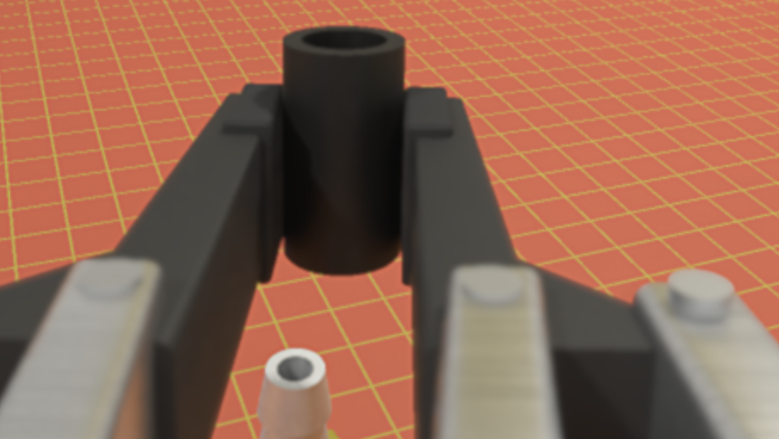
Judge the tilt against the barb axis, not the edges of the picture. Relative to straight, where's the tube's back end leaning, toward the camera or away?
It's leaning away from the camera.
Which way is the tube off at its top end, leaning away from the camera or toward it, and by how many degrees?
Away from the camera, 9°
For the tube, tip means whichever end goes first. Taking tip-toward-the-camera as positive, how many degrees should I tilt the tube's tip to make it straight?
-9 degrees
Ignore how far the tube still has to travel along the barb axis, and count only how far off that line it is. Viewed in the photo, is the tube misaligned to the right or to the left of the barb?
Right
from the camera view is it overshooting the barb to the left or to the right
to the right
